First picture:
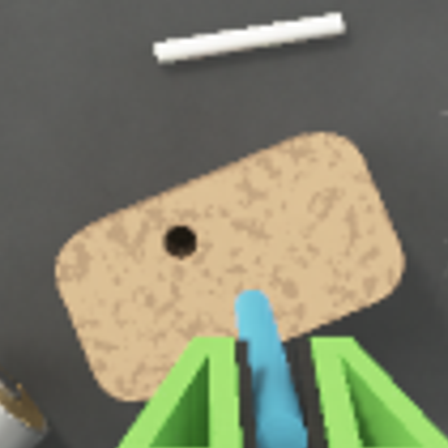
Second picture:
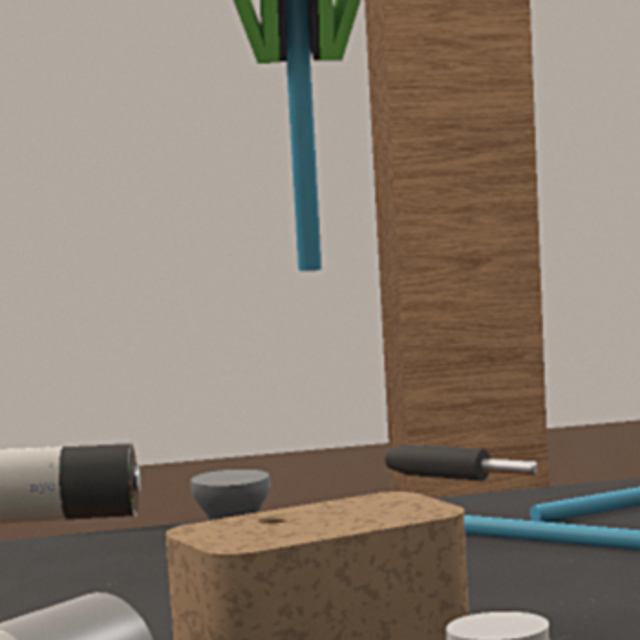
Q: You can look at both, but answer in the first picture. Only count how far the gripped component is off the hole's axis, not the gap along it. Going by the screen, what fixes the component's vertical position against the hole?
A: Bring it higher

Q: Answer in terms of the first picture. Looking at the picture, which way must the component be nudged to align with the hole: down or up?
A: Up

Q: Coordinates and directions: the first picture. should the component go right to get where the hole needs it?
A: no

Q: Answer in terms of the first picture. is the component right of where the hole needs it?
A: yes

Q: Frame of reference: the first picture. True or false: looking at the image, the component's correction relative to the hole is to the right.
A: False

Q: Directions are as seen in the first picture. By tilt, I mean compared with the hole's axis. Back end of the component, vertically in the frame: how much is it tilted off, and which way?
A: 5°, down
